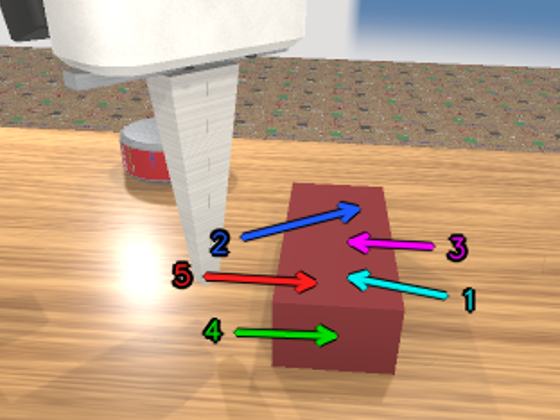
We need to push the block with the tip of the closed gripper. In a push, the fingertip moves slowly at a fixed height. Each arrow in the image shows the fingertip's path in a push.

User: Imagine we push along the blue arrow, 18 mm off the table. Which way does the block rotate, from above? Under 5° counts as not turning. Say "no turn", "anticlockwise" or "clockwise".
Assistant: clockwise
